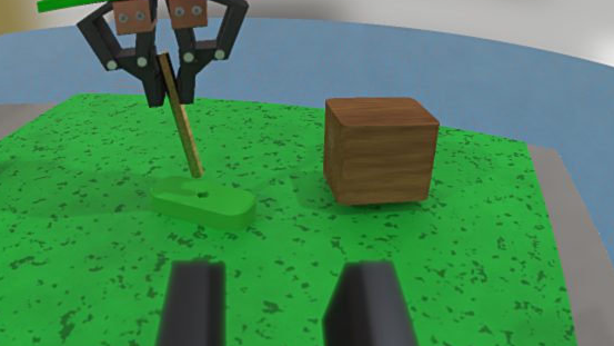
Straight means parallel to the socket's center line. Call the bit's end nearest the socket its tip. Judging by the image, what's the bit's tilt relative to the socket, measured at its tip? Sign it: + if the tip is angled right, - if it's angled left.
10.0°
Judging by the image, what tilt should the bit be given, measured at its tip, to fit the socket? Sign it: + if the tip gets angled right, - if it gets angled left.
-10.0°
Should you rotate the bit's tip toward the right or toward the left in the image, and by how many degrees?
Toward the left, 10.0°
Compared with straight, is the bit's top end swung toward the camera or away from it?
The top end is swung away from the camera.
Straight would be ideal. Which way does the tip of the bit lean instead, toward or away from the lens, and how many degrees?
Toward the lens, 5.3°
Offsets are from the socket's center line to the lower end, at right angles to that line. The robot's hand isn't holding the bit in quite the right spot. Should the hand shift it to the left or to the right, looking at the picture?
It should shift it to the right.
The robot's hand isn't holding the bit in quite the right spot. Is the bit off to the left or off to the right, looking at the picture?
It's off to the left.
